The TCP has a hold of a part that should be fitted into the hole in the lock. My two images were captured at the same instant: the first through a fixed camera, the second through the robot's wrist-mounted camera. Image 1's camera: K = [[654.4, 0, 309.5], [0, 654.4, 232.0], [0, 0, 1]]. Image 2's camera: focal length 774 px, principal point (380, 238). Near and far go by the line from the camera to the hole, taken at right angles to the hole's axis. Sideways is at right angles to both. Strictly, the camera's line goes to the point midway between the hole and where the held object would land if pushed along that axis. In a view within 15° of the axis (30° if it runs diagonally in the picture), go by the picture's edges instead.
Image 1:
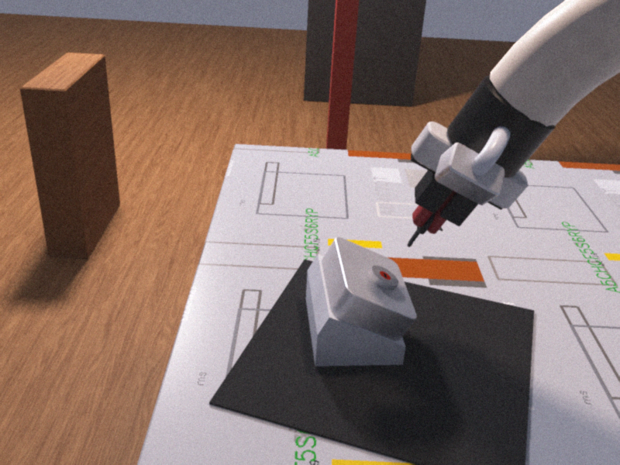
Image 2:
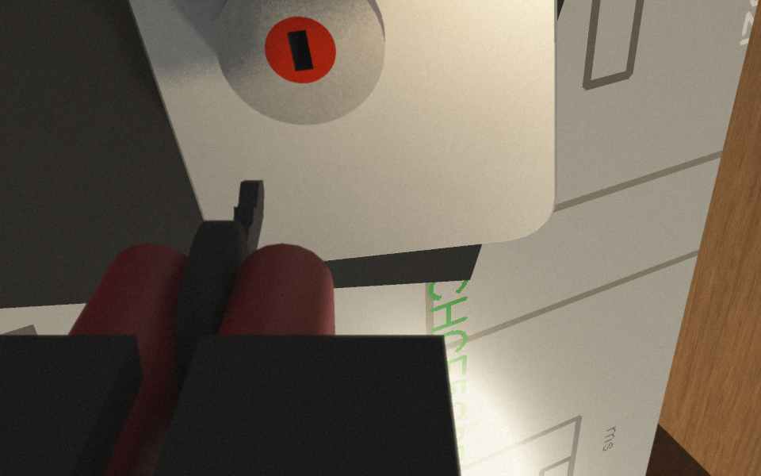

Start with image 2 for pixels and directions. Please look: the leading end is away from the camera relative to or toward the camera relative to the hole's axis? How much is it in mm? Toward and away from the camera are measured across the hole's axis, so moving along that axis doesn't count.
6 mm away
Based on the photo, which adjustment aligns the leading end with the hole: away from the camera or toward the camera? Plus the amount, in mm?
6 mm toward
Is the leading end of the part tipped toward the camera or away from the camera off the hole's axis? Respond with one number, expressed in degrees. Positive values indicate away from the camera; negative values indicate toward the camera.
0
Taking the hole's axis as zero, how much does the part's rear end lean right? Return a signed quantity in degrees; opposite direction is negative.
0
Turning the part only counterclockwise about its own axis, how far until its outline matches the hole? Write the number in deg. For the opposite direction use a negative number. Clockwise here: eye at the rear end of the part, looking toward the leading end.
+8
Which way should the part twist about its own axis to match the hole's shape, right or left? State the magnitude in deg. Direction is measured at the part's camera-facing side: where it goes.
8 degrees left
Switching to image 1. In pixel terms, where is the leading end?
(408, 246)
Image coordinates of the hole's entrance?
(385, 275)
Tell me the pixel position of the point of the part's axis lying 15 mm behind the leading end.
(416, 234)
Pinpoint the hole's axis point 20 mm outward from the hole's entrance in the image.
(396, 259)
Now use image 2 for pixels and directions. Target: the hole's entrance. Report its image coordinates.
(300, 50)
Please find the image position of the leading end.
(254, 186)
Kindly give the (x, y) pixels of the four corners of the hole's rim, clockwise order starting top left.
(286, 32), (305, 29), (313, 68), (295, 71)
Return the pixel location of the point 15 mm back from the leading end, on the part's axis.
(240, 249)
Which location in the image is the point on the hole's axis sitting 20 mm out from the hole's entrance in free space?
(290, 104)
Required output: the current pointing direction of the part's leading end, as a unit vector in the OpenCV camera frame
[0.00, -0.62, 0.79]
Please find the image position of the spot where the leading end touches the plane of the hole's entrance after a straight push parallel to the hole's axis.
(279, 75)
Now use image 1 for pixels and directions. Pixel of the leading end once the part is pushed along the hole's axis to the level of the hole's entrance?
(388, 274)
